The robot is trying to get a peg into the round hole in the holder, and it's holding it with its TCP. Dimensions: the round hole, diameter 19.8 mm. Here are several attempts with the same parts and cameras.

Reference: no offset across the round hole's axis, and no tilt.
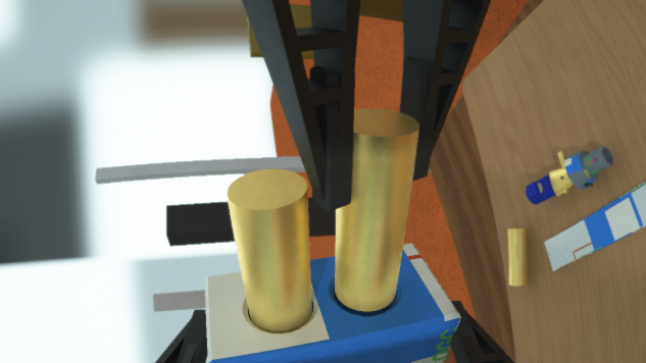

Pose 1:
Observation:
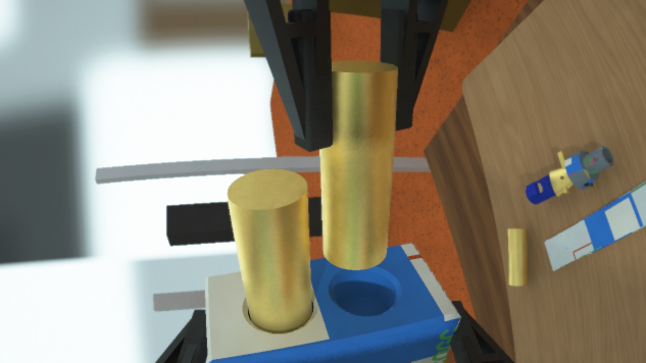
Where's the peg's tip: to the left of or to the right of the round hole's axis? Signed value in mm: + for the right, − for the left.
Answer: -4
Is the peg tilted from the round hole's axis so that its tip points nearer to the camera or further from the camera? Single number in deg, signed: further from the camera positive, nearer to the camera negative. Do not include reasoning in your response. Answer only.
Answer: -3
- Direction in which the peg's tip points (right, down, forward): [0.02, 0.81, 0.59]

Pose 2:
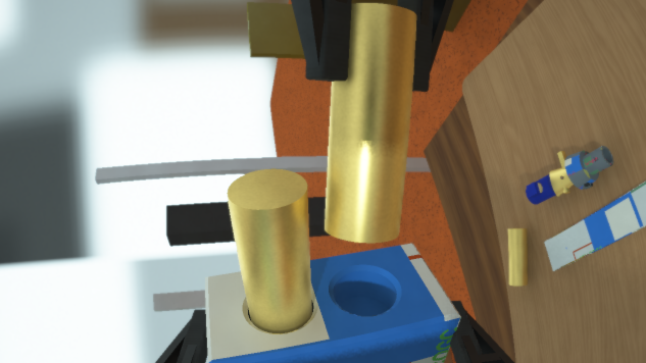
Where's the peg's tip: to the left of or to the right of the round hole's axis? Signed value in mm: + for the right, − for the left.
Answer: -2
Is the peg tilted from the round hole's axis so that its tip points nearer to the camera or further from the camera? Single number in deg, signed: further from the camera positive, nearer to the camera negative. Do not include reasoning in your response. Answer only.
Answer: -18
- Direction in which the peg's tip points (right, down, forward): [-0.05, 0.93, 0.36]

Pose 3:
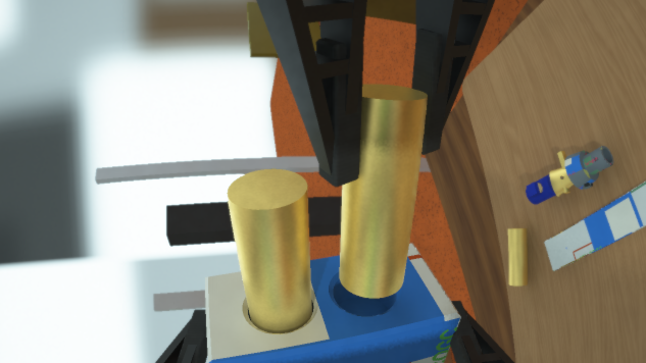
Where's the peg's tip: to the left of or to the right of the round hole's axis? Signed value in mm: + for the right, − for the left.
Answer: +1
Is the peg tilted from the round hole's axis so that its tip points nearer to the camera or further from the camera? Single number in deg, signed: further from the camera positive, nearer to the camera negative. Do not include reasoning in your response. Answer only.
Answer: -5
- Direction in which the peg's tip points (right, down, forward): [-0.01, 0.83, 0.56]

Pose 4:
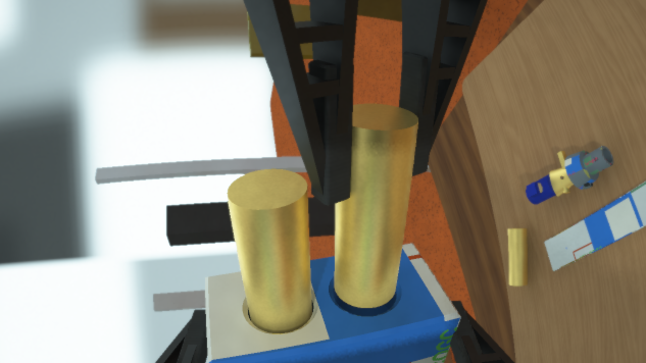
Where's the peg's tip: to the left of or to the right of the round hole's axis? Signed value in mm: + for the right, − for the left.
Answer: 0
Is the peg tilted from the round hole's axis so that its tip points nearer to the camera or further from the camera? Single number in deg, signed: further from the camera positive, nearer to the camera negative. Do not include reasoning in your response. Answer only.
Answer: 0
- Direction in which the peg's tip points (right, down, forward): [0.00, 0.78, 0.63]

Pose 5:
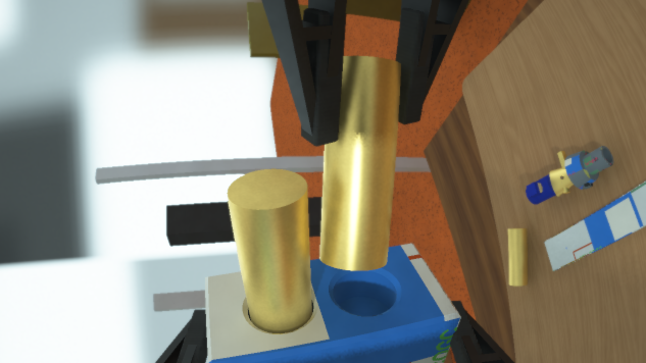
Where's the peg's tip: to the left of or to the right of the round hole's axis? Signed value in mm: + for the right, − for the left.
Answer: -4
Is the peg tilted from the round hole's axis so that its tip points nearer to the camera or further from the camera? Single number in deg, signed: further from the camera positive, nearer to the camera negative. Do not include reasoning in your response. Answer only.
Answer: -22
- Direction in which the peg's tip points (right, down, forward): [-0.05, 0.95, 0.30]

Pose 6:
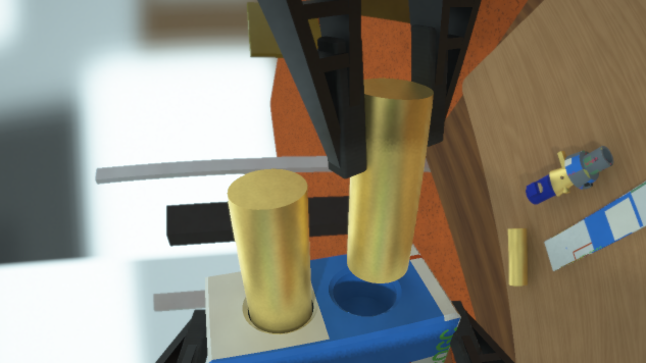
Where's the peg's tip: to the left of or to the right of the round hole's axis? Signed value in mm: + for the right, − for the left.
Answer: +3
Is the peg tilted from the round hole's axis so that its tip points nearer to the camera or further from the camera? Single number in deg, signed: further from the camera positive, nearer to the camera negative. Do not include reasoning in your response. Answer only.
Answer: 0
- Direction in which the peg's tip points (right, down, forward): [0.00, 0.78, 0.63]

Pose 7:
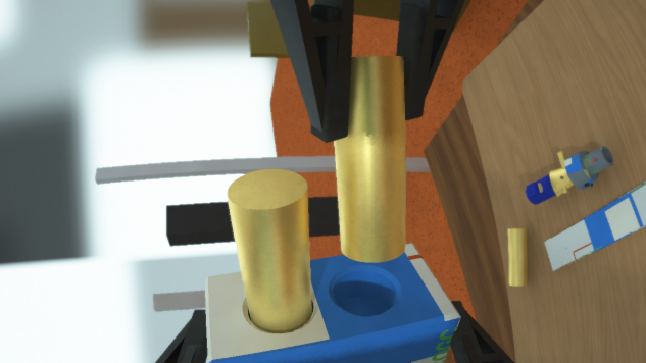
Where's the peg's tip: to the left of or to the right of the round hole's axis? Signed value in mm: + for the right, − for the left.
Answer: +1
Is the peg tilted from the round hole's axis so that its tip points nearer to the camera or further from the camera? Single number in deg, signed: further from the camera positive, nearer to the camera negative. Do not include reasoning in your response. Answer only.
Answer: -12
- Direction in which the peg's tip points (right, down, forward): [0.07, 0.89, 0.44]
